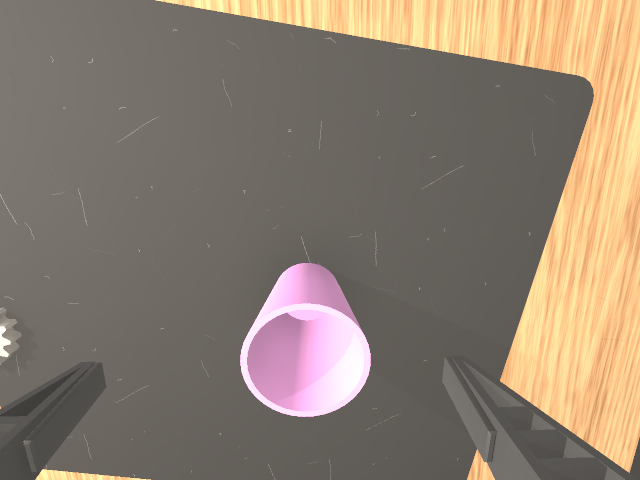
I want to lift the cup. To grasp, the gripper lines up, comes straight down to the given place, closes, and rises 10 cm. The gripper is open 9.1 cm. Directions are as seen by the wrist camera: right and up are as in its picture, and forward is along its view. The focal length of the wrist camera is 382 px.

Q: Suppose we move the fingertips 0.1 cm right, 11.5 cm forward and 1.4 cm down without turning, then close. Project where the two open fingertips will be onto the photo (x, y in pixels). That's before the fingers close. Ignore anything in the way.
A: (221, 328) and (381, 325)

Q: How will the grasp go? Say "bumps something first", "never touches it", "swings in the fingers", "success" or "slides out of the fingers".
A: success
